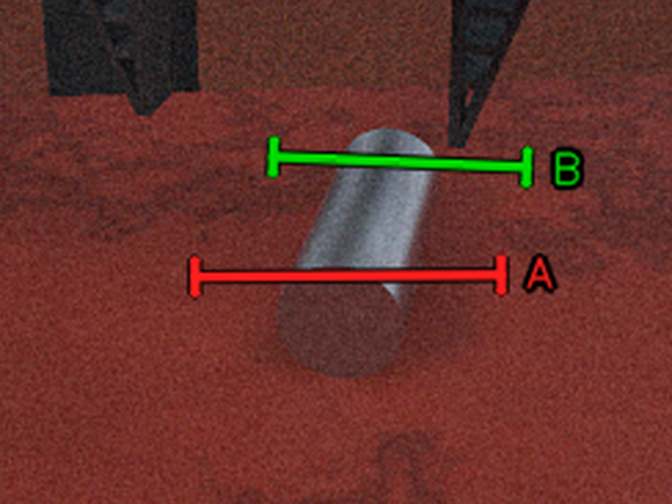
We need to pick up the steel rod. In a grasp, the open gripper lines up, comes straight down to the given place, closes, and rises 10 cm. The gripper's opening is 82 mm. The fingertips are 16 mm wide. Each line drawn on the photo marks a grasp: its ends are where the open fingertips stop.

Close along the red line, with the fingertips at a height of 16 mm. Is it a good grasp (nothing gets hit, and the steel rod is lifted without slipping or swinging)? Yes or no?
No
